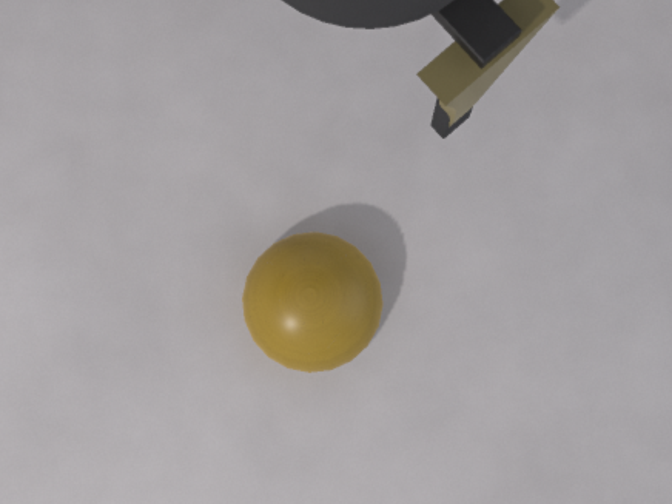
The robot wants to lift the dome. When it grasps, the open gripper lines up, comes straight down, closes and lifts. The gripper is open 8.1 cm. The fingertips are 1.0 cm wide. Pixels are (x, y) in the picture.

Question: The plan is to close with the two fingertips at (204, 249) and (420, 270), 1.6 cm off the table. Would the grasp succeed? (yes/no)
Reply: no
